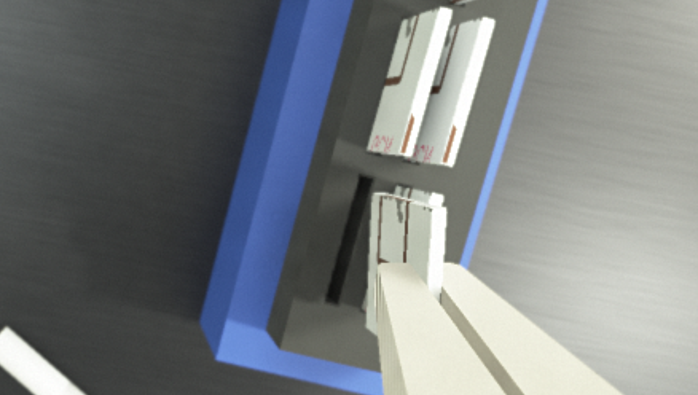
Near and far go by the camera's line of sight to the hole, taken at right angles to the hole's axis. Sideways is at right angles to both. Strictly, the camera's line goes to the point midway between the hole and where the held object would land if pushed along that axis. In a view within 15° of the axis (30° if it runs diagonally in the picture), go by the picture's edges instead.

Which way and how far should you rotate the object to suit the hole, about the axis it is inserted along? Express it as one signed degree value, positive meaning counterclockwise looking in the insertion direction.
-13°
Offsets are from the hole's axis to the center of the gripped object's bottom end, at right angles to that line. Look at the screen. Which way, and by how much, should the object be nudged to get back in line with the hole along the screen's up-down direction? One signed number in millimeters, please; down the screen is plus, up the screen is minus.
-1.1 mm
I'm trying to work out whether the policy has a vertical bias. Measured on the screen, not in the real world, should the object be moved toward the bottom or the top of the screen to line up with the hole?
Top
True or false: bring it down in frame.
False
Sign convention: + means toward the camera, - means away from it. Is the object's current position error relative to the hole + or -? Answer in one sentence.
The error is -.
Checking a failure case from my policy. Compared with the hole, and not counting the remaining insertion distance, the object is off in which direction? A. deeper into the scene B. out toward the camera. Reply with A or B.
A
